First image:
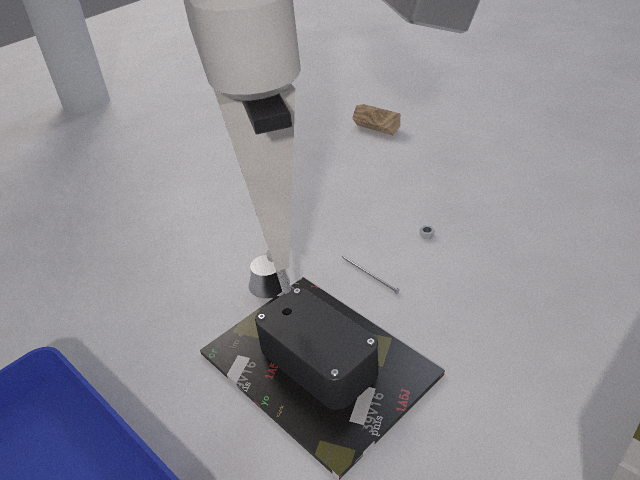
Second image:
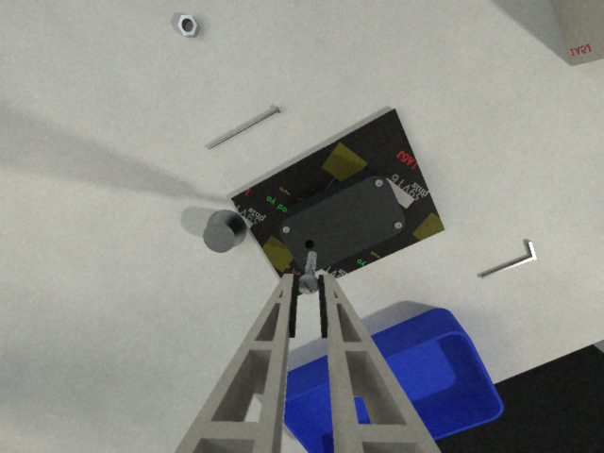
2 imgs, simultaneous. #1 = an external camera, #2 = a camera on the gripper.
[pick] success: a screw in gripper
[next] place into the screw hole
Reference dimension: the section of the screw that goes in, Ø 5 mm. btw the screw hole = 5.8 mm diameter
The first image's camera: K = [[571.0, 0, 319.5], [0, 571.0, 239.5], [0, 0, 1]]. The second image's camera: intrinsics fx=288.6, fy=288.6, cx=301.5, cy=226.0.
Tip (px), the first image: (286,290)
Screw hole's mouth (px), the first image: (287,311)
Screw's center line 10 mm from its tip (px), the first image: (282,277)
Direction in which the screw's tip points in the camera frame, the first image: [0.19, 0.78, 0.60]
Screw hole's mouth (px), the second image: (309,244)
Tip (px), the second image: (312,255)
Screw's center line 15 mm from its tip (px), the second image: (310,270)
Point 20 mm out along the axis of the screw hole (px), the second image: (308,258)
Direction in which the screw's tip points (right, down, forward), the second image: [0.10, -0.42, 0.90]
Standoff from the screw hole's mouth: 18.3 mm
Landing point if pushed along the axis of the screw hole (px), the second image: (312,242)
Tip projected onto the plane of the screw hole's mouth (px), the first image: (290,313)
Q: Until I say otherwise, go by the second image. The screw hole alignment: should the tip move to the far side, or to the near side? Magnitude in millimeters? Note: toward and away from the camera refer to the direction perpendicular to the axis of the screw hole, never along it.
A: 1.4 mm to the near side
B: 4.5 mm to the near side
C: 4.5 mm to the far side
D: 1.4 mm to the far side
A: D
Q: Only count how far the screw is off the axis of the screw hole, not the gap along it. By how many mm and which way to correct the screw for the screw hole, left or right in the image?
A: 1.8 mm left
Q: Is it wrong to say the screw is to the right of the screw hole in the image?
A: No
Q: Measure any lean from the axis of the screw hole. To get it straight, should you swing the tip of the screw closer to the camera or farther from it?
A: farther
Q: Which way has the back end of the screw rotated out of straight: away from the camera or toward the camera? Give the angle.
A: Away from the camera, 6.3°
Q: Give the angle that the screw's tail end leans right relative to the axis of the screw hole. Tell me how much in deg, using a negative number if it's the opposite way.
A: -3.3
